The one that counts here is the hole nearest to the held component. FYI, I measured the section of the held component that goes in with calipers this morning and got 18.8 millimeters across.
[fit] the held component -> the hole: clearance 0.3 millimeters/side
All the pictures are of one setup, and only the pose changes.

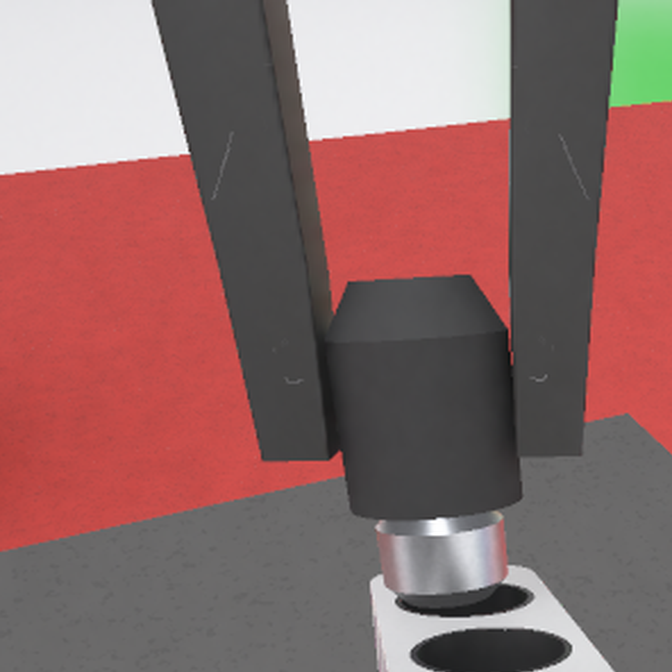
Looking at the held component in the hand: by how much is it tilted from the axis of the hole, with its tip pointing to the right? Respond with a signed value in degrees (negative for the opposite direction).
3
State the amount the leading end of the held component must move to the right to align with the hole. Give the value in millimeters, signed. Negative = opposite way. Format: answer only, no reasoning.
2.4
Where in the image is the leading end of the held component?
[448, 595]
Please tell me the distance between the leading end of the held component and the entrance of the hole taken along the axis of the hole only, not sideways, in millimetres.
0.5

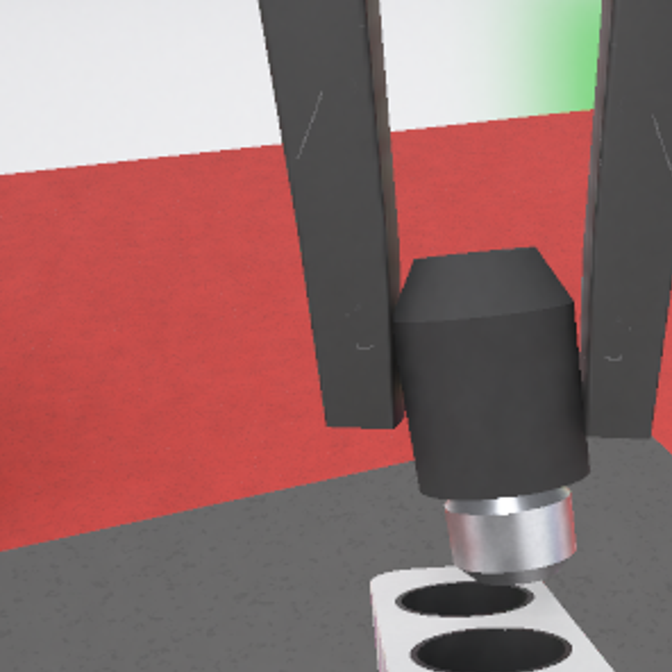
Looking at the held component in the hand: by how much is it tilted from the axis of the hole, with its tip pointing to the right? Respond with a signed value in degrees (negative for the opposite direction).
5
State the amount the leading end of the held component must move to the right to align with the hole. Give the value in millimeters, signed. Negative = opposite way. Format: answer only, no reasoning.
-8.2
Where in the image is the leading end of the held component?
[517, 572]
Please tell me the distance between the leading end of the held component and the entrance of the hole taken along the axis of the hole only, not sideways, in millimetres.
3.6

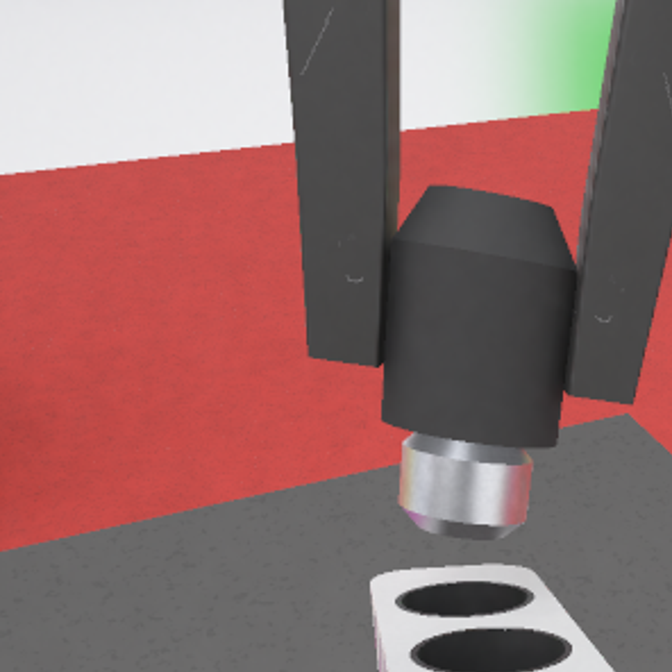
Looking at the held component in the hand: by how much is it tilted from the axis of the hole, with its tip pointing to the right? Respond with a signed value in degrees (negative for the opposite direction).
-9
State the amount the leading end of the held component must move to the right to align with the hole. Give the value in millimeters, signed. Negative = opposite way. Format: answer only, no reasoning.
-0.1
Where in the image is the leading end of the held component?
[461, 529]
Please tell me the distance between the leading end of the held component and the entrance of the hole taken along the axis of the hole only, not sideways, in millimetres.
10.4
